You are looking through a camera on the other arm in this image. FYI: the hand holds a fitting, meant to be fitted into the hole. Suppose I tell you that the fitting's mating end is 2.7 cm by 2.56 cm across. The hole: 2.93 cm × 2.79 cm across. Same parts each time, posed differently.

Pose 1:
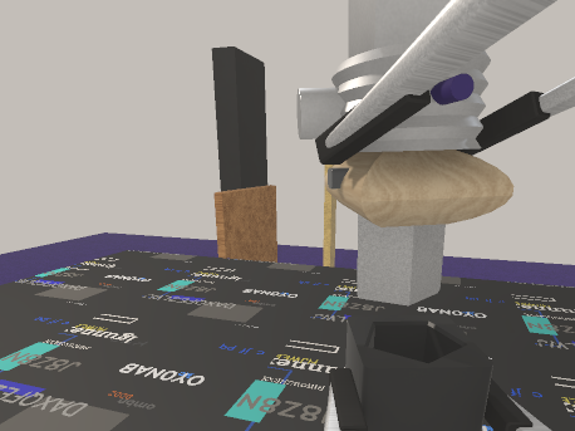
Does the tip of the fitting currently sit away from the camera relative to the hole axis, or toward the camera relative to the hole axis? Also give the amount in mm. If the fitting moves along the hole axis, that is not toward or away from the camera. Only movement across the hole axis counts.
Away, 8.7 mm
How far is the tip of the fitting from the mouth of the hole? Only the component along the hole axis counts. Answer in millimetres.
11.9 mm

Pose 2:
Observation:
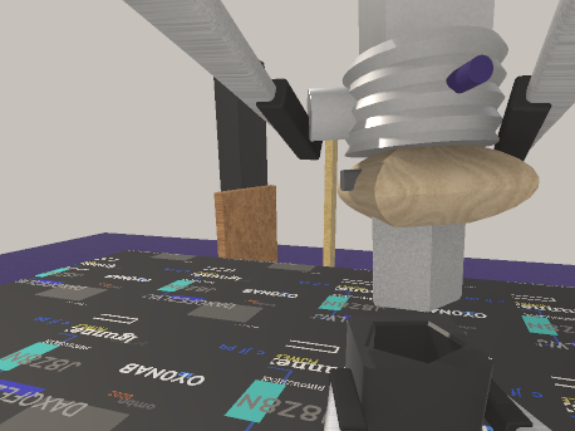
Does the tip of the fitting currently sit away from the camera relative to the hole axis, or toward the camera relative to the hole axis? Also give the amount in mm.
Away, 2.4 mm
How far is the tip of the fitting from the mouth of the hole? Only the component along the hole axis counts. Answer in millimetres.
12.1 mm

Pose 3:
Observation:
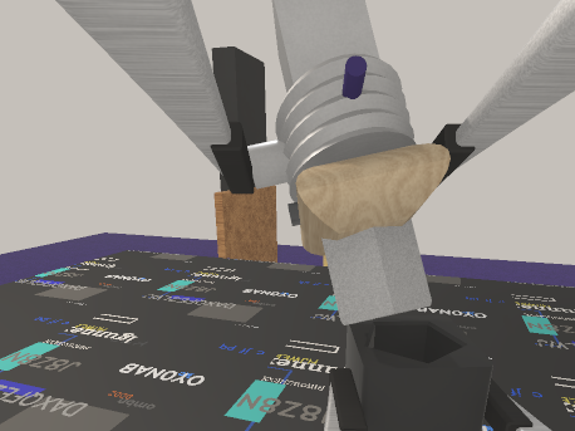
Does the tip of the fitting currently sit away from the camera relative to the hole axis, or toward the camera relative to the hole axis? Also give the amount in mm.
Toward, 5.8 mm
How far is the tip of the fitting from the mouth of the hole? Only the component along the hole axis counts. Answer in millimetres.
8.7 mm

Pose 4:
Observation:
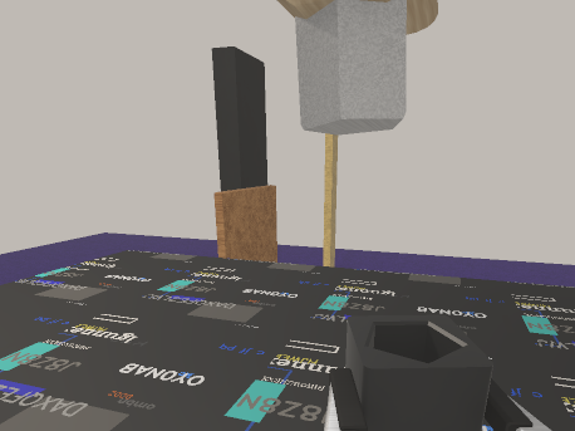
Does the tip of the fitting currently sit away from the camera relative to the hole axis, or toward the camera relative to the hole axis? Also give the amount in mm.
Toward, 4.7 mm
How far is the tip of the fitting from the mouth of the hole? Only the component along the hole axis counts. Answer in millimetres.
60.7 mm

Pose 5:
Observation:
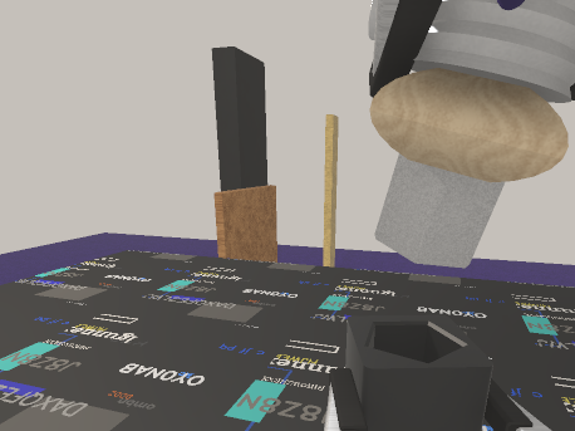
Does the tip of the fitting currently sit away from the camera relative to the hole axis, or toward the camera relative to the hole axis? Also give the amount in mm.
Toward, 0.9 mm
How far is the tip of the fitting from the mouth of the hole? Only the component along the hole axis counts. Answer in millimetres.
28.4 mm

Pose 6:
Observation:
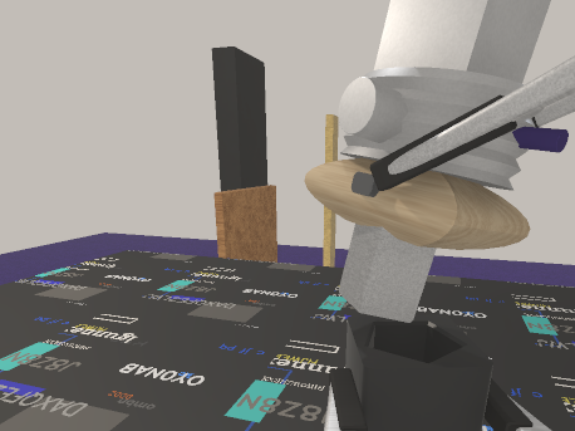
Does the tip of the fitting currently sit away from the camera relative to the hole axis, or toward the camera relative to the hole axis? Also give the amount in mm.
Away, 6.0 mm
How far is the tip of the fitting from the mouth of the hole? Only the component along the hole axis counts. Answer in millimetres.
7.5 mm

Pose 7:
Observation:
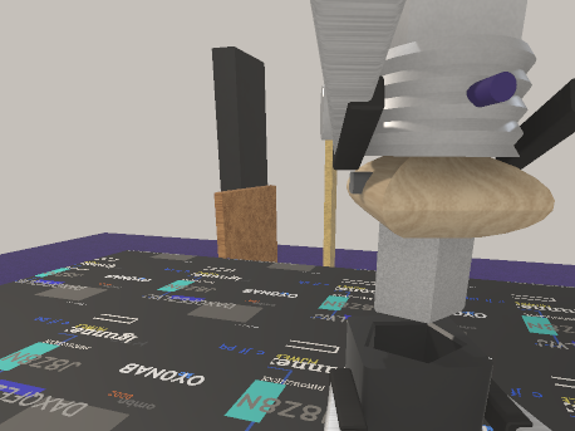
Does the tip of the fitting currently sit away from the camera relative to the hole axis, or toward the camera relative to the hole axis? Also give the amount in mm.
0.0 mm
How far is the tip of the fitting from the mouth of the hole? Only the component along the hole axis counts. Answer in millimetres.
10.6 mm

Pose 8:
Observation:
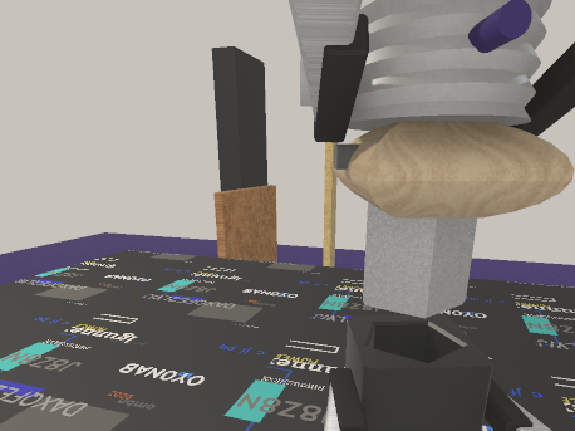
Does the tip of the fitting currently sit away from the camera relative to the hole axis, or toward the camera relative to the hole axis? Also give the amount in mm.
Toward, 13.7 mm
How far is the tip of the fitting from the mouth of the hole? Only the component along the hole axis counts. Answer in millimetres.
17.3 mm
